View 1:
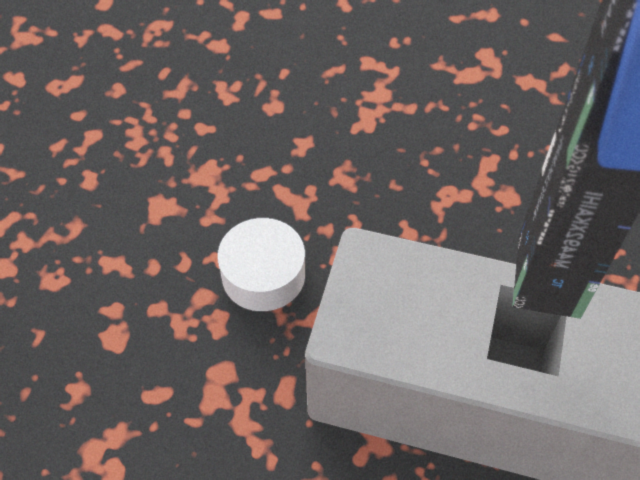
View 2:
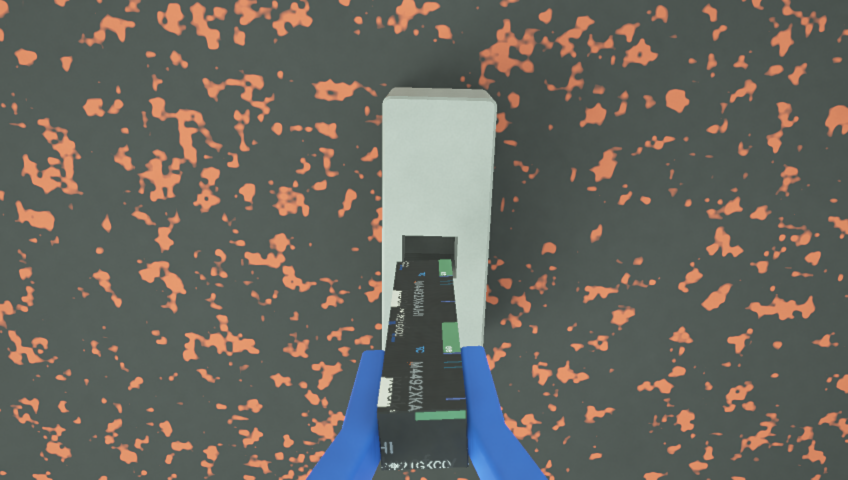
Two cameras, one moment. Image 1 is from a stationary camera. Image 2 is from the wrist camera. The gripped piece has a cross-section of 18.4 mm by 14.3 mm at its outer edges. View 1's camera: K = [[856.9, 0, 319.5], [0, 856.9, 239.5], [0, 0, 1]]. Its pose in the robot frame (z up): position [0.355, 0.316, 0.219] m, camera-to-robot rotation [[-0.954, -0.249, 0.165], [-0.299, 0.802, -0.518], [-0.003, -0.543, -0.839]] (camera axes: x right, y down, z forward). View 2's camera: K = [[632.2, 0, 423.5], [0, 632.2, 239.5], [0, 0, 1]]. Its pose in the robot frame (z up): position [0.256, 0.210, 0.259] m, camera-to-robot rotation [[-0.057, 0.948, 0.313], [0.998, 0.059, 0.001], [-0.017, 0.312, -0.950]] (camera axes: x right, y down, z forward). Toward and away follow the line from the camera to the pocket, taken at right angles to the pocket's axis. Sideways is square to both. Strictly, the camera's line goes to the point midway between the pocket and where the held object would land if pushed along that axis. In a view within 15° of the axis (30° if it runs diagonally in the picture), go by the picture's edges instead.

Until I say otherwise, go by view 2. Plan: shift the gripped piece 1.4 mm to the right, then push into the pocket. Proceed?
No. Turn the gripped piece 4 deg clockwise, as seen from its rear end. Then make that move, and slide it straight in.
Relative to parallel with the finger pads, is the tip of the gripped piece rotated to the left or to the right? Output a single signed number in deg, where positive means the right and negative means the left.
0
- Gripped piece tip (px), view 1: (548, 276)
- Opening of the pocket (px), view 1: (528, 329)
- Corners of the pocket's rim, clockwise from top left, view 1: (500, 284), (568, 300), (558, 376), (486, 359)
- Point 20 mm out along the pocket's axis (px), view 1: (547, 287)
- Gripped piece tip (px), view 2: (424, 279)
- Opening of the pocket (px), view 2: (429, 257)
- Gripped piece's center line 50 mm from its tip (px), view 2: (424, 349)
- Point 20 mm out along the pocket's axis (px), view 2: (428, 276)
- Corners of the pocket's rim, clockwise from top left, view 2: (402, 235), (458, 236), (456, 278), (401, 277)
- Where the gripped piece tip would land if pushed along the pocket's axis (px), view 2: (425, 257)
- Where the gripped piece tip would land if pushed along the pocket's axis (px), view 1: (528, 323)
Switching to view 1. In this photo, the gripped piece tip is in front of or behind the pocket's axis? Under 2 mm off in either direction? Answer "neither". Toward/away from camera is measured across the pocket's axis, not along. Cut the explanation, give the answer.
neither
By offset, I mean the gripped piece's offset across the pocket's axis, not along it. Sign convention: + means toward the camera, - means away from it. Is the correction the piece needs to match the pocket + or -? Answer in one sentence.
The correction is +.
